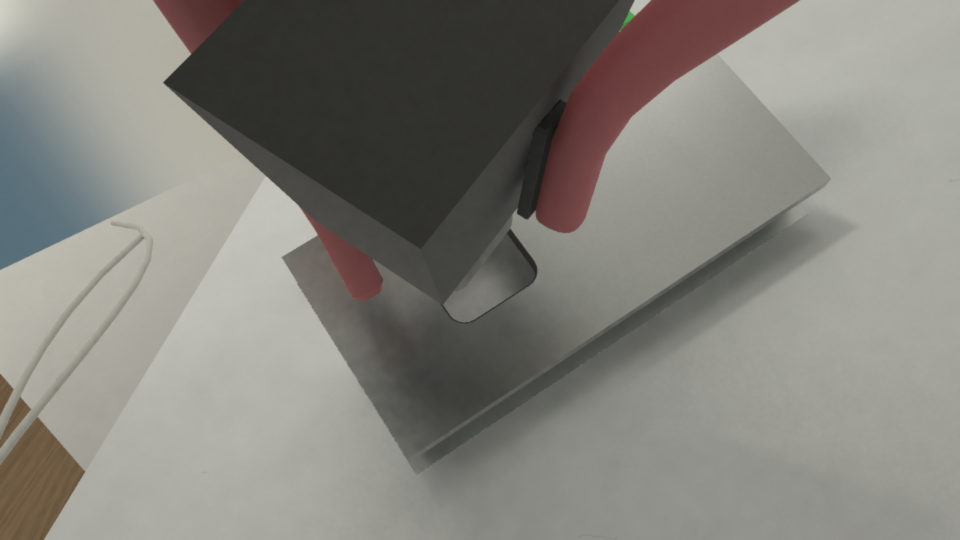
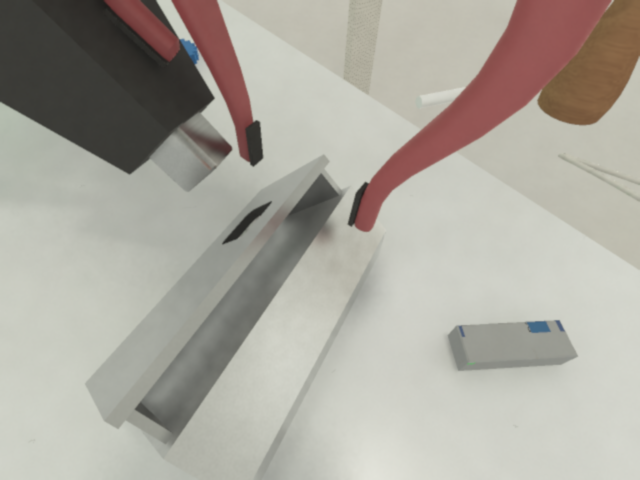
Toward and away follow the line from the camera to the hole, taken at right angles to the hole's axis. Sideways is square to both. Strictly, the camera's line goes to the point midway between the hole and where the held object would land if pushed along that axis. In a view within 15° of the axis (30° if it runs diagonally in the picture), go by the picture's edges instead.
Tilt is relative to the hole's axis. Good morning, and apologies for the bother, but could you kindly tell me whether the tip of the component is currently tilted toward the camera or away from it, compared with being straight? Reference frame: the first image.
Toward

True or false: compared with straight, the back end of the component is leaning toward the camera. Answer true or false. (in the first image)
false

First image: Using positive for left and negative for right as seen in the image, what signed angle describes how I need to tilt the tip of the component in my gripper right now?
-2°

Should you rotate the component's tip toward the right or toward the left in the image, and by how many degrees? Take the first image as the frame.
Toward the right, 2°

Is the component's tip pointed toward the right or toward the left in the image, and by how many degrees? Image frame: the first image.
Toward the left, 2°

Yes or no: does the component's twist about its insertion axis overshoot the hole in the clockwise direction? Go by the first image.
No

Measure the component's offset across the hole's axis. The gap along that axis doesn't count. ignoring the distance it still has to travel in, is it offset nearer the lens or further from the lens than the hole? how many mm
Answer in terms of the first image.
nearer the lens, 2.4 mm

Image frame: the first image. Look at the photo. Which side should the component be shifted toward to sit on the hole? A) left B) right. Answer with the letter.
B

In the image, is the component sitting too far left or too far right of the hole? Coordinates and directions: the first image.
Left
